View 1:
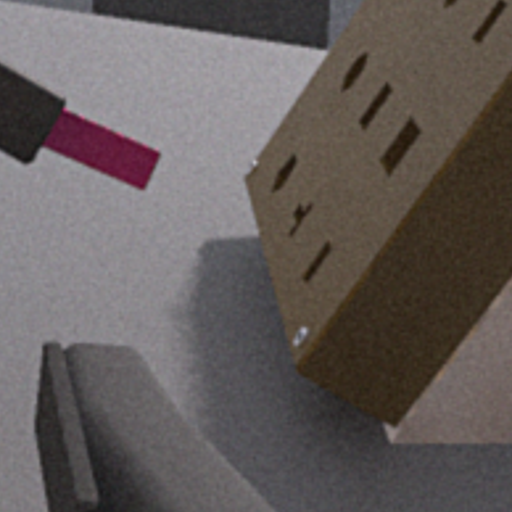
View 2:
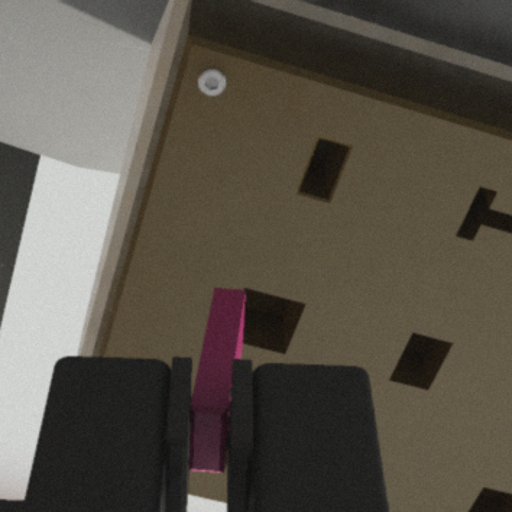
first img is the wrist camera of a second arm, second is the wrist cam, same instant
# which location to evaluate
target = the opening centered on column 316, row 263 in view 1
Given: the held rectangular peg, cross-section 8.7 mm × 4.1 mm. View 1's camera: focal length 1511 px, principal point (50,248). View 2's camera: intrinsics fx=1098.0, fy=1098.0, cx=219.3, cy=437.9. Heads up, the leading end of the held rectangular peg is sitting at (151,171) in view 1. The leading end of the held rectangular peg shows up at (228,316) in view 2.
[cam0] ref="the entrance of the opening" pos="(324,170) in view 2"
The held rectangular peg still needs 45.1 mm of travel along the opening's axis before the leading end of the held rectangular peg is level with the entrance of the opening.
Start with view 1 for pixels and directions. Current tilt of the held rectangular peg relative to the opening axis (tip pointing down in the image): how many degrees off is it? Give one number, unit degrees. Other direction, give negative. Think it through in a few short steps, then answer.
Tip at (151,171)
20 mm back along its center line: (64,132)
If it were straight, that would be at (67,122)
The difference has a component of 10.0 px down in the image
At about 4.98 px/mm, that's 10.0 / 4.98 = 2.0 mm
Its back end leans asin(2.0 / 20) = 6° that way, so its tip points up in the image
So: -6
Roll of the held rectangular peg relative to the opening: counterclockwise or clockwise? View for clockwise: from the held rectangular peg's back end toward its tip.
Counterclockwise
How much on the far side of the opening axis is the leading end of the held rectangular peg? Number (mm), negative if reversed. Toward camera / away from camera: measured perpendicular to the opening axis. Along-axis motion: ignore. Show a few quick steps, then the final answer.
View 1: tip at (151,171), opening at (316,263)
View 2: tip at (228,316), opening at (324,170)
Let g be the gap along the axis, d the offset away from view 1's camera, and s the offset downward in view 1
s ≈ 0.5 mm
In view 1 it looks 38.0 mm out along the axis: 0.95 g + 0.31 d = 38.0
In view 2 it looks -15.0 mm across the axis (right is positive): 0.98 d + 0.2 s = -15.0
Solving: g = 45.0 mm, d = -15.4 mm
So: -15.4
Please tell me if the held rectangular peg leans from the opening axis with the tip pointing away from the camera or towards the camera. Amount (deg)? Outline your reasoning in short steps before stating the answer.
If it were straight, the held rectangular peg would be seen about 79° from end-on
It's seen about 75° from end-on
Its back end leans 79 - 75 = 4° towards the camera, so its tip points away from the camera
So: Away, 4 degrees
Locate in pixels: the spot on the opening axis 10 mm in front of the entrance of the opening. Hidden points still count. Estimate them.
(278,241)
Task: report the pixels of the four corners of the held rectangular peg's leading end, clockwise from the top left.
(157,153), (161,155), (145,189), (142,187)
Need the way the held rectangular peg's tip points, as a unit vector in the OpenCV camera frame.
[0.90, 0.38, 0.23]
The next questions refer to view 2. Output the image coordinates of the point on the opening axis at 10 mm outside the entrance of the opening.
(327,199)
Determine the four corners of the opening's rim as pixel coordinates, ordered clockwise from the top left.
(319,139), (349,148), (328,200), (298,192)
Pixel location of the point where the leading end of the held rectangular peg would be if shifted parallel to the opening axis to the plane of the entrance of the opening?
(231,164)
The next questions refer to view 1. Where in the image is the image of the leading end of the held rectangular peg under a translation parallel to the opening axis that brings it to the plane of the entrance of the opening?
(335,277)
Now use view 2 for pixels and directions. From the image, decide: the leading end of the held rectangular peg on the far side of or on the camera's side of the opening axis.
Camera's side
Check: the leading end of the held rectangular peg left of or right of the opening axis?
Left
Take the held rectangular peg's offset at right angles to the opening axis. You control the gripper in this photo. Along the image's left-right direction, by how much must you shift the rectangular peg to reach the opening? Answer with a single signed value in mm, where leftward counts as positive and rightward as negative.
-15.2 mm
